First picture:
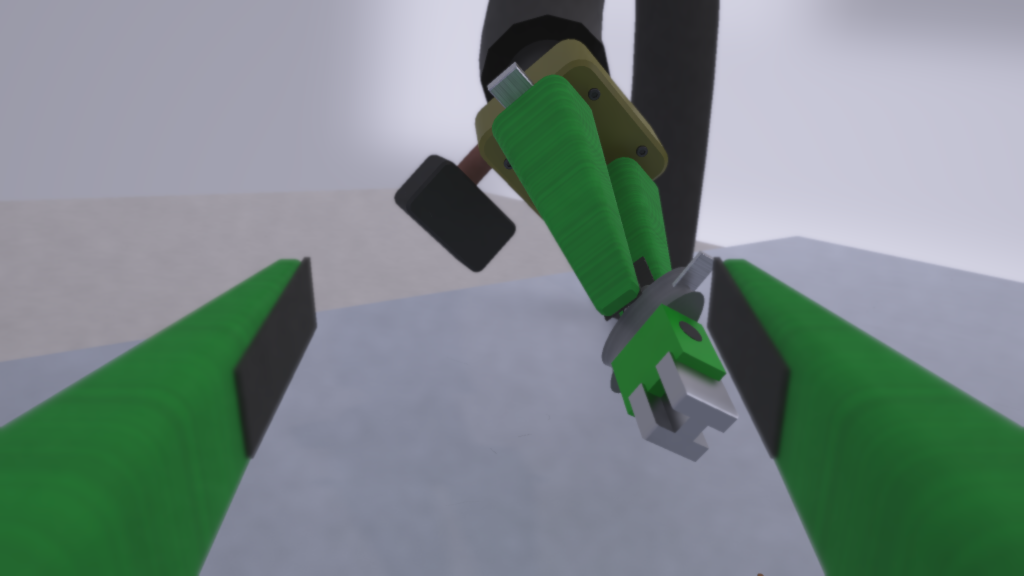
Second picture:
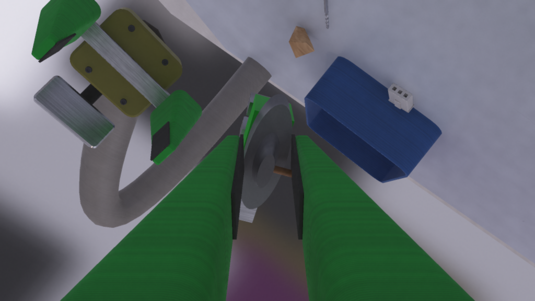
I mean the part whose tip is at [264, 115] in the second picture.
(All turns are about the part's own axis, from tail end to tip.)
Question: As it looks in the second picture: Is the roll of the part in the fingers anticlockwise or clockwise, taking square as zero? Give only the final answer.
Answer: clockwise
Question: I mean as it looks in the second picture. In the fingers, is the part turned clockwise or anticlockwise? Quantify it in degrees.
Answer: 17° clockwise
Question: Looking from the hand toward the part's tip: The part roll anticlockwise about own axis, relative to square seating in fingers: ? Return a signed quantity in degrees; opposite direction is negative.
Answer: -17
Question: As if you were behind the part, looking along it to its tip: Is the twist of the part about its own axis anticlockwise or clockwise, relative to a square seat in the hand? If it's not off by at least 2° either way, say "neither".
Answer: clockwise
